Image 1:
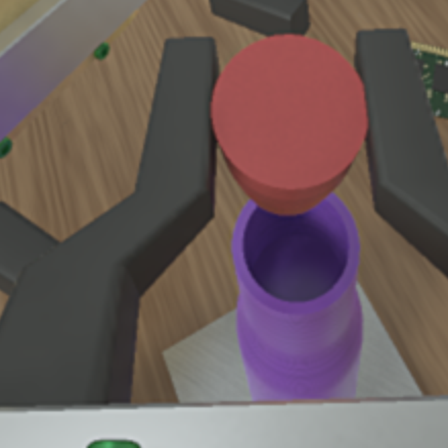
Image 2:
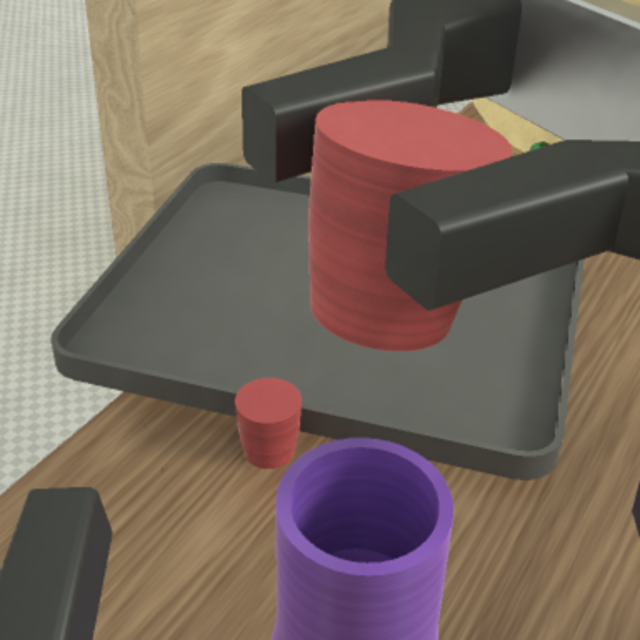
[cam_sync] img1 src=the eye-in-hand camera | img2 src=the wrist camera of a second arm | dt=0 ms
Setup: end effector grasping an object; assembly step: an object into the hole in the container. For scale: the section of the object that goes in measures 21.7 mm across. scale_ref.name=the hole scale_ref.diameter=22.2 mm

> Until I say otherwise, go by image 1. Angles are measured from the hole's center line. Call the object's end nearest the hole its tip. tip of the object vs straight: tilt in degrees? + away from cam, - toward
+9°
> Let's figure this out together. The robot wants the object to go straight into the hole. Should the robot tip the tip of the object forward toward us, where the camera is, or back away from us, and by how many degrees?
Forward toward us, 9 degrees.
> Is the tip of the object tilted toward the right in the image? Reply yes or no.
no
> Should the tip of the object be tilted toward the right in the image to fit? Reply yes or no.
yes
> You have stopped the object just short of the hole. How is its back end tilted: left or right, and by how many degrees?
Right, 2°
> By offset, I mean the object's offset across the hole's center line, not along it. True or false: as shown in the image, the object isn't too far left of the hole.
False
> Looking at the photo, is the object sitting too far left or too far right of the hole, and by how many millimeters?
Too far left, 0.9 mm
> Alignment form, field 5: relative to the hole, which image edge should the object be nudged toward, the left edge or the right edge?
Right edge
